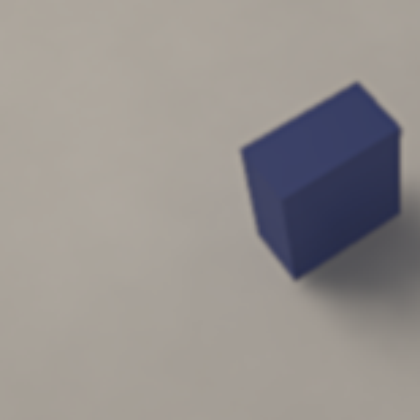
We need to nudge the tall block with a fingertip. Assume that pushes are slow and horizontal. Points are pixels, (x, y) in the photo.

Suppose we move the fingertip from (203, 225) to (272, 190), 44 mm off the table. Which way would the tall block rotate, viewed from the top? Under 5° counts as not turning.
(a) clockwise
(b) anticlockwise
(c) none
c
